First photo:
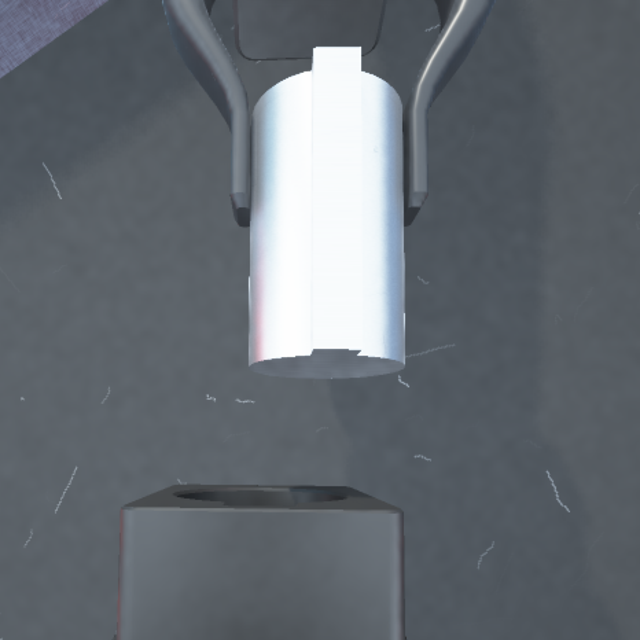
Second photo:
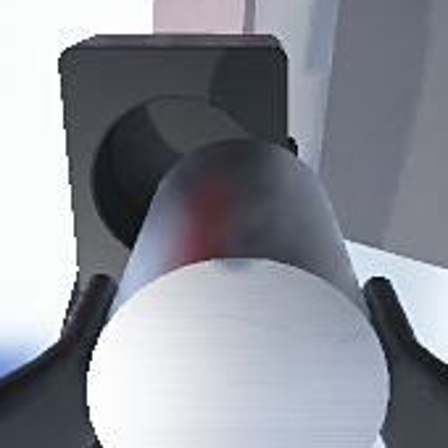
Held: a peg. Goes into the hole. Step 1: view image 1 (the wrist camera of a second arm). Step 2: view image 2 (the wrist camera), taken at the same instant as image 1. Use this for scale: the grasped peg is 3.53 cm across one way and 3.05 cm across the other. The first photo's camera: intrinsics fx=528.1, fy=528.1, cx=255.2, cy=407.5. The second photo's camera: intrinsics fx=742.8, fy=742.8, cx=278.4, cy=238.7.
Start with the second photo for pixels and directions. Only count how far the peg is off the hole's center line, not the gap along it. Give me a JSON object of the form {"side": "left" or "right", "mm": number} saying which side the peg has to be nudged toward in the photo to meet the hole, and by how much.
{"side": "left", "mm": 12}

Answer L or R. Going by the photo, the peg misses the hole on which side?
R

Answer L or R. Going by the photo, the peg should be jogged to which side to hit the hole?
L
